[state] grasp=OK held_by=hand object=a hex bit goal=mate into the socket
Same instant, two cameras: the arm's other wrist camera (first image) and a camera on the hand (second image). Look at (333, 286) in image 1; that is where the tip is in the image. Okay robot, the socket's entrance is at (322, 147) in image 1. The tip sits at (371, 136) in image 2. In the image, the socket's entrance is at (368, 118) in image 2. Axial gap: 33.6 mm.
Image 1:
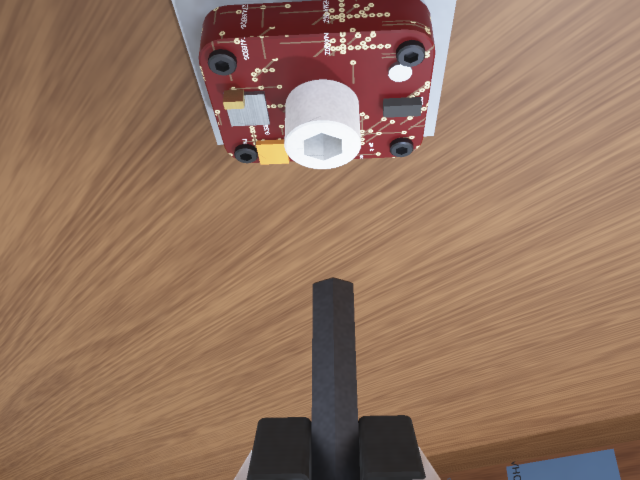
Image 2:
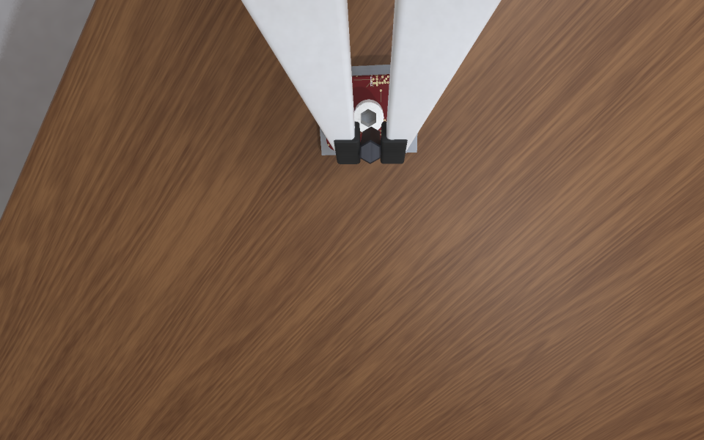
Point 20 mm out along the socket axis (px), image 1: (323, 222)
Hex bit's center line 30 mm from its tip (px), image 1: (335, 436)
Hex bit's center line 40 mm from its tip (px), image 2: (370, 151)
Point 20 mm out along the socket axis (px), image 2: (367, 124)
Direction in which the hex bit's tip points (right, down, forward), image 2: [0.06, -0.36, 0.93]
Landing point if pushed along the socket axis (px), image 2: (371, 123)
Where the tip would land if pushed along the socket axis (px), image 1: (330, 155)
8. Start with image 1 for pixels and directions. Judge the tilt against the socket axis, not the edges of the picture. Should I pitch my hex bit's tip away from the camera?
No.
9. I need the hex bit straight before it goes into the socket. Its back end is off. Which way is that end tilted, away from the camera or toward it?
Toward the camera.
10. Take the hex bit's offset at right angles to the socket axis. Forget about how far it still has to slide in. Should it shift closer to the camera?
Yes
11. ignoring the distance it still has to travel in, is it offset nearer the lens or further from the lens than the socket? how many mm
further from the lens, 3.0 mm
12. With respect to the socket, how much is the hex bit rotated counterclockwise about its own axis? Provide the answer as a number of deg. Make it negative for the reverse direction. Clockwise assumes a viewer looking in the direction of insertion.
-1.6
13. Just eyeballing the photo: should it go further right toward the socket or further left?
It should go further left.
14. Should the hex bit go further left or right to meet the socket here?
left
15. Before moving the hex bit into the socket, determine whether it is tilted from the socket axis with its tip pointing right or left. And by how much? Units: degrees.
Right, 0.4°
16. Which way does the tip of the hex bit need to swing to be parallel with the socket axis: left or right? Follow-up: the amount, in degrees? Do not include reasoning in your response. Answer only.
Left, 0.4°
